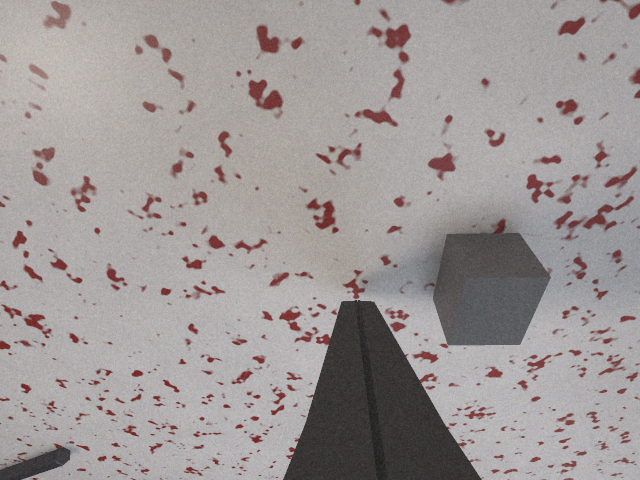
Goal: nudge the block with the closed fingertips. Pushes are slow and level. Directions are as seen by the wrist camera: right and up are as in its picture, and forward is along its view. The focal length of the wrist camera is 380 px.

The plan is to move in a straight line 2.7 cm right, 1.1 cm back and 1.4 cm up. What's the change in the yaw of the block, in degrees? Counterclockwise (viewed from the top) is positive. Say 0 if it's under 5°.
-19

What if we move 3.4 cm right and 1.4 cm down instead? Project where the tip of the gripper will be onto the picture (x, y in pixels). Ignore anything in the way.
(467, 352)

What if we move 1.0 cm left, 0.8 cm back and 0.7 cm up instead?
(325, 287)
